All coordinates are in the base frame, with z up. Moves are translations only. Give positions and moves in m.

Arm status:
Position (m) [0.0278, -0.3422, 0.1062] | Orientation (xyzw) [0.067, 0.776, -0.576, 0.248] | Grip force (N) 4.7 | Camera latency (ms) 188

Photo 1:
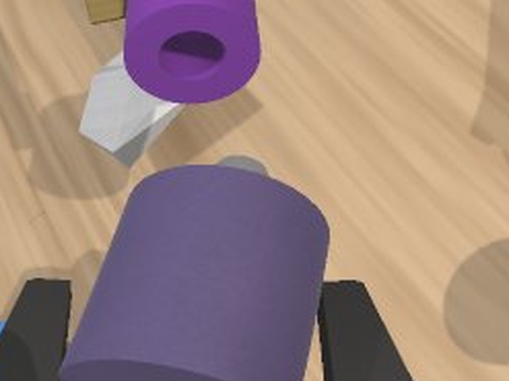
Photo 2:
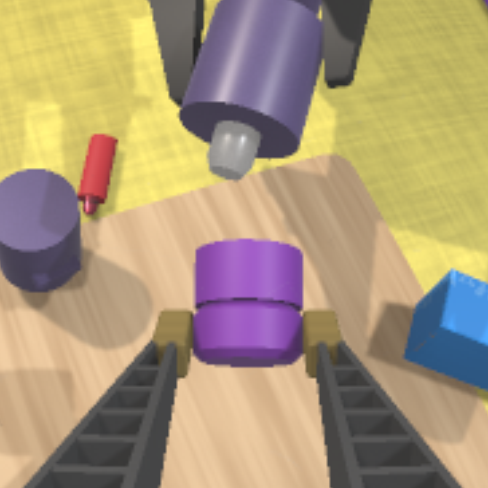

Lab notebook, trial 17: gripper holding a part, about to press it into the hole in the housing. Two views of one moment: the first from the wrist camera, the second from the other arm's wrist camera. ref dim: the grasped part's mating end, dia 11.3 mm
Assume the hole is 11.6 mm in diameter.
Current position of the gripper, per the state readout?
[0.0278, -0.3422, 0.1062]

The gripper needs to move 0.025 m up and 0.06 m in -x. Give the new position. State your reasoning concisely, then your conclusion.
Now at [0.0278, -0.3422, 0.1062]
Move by [-0.0600, 0.0000, 0.0250]
x: 0.0278 - 0.0600 = -0.0322
y: -0.3422 + 0.0000 = -0.3422
z: 0.1062 + 0.0250 = 0.1312
Final answer: [-0.0322, -0.3422, 0.1312]

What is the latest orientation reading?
[0.067, 0.776, -0.576, 0.248]
